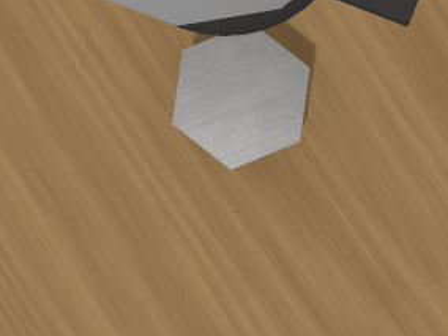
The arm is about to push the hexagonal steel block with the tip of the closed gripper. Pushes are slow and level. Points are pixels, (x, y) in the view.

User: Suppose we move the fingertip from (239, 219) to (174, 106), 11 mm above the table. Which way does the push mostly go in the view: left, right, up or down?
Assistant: up

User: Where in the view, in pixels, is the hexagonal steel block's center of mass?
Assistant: (243, 95)

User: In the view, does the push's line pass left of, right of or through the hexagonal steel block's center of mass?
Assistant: Left of it

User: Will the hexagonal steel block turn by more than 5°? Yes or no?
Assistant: Yes
